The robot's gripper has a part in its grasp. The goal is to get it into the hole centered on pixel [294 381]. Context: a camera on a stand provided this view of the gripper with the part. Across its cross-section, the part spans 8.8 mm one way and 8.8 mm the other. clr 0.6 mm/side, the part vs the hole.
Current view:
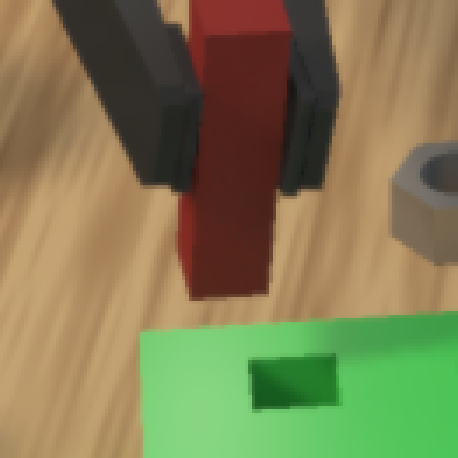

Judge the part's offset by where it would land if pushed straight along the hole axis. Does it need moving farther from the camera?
No.

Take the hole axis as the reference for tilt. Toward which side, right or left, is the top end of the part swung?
right

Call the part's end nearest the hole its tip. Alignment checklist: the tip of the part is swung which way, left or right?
left

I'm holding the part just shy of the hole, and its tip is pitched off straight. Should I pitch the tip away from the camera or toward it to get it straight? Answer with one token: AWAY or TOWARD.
TOWARD

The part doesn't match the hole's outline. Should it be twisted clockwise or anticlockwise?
clockwise

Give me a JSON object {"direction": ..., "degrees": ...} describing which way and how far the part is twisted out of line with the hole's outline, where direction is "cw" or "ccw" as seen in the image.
{"direction": "ccw", "degrees": 8}

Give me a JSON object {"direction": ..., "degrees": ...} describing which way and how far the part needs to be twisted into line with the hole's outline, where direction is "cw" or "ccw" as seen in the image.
{"direction": "cw", "degrees": 8}

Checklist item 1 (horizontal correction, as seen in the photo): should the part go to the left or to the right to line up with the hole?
Right
